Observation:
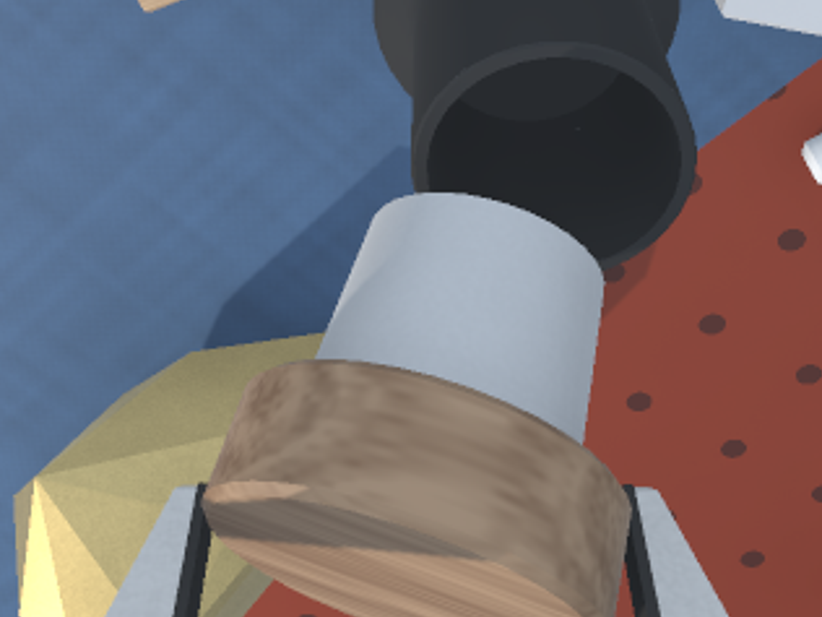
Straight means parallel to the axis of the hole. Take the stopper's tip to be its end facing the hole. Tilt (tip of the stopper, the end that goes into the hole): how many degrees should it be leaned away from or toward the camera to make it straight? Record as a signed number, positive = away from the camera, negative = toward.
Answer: 21.5°

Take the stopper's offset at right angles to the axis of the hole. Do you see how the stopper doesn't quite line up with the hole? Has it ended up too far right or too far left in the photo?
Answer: It's ended up too far left.

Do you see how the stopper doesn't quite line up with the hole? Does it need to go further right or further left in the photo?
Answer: It needs to go further right.

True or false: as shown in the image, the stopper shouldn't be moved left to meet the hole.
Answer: True

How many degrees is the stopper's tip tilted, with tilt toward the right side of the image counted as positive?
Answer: 18.5°

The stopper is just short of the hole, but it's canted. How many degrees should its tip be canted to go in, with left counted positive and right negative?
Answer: +18.5°

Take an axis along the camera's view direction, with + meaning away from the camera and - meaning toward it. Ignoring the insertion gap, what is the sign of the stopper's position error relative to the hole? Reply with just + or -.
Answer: +
